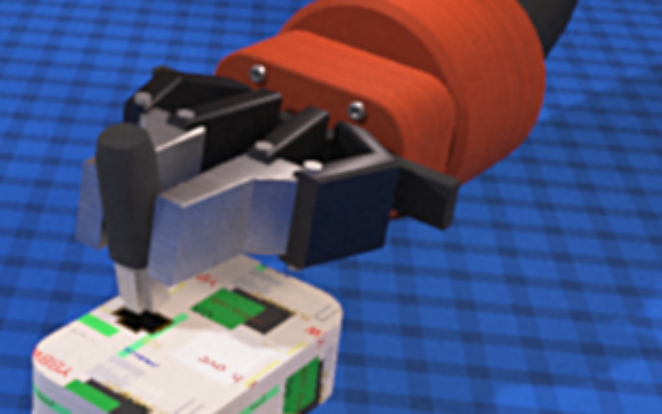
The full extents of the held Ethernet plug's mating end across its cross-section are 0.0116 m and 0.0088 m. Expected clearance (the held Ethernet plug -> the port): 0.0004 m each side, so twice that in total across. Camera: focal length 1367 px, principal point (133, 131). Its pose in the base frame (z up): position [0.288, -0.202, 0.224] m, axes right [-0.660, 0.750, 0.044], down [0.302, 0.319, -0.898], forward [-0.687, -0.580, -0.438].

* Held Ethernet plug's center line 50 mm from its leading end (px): (122, 136)
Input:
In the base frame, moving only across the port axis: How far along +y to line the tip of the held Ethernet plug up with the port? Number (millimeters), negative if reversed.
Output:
0
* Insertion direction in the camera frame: [-0.04, 0.90, 0.44]
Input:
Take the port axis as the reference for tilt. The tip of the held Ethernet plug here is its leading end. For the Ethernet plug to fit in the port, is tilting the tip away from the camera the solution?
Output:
No
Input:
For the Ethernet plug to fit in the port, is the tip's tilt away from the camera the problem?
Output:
Yes
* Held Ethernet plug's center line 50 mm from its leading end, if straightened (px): (155, 127)
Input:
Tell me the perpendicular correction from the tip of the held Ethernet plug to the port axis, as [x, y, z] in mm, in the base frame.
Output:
[1.2, 0.4, 0.0]
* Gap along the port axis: 5 mm
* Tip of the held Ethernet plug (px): (145, 299)
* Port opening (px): (142, 317)
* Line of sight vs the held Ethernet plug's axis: 52 degrees
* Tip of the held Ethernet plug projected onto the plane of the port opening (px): (144, 315)
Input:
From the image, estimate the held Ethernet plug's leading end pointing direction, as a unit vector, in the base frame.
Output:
[-0.17, 0.06, -0.98]
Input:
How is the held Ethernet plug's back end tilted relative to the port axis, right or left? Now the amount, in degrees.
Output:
Left, 9 degrees
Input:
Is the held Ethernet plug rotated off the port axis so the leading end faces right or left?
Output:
Right
